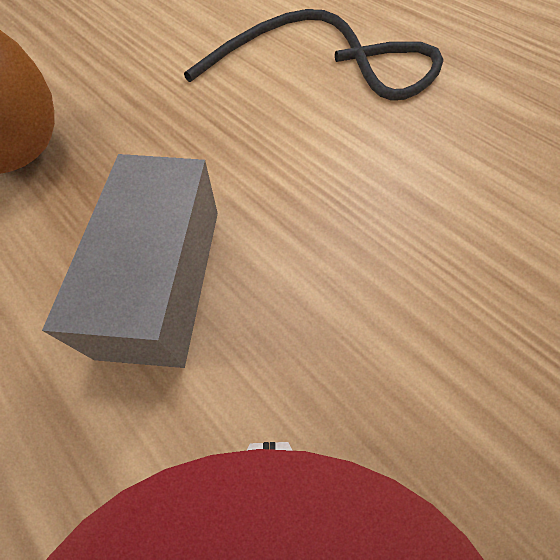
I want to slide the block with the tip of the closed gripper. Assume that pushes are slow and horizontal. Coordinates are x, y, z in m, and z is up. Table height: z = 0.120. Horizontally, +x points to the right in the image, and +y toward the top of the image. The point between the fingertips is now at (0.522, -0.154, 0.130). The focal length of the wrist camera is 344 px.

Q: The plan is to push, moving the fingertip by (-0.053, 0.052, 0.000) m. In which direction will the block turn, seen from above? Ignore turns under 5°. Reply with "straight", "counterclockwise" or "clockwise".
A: clockwise

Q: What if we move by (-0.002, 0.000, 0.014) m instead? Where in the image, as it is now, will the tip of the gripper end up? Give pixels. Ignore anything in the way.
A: (261, 445)

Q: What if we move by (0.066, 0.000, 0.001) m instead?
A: (468, 447)
